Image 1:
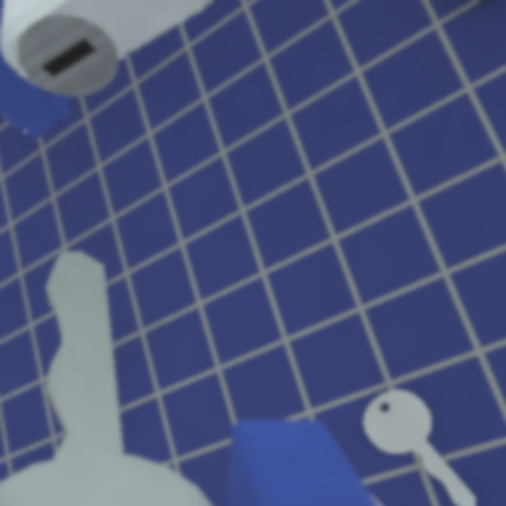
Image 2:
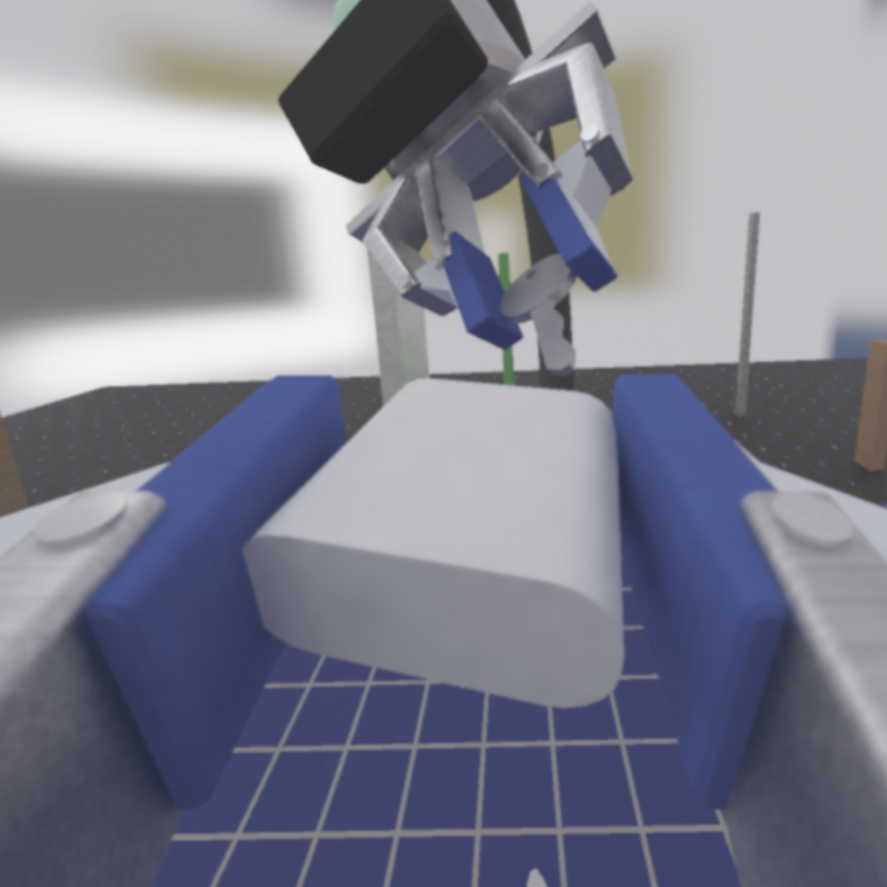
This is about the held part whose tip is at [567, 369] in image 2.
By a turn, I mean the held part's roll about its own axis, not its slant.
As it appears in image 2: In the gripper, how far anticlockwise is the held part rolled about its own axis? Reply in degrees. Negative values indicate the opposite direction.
-1
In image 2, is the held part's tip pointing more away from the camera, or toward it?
Toward
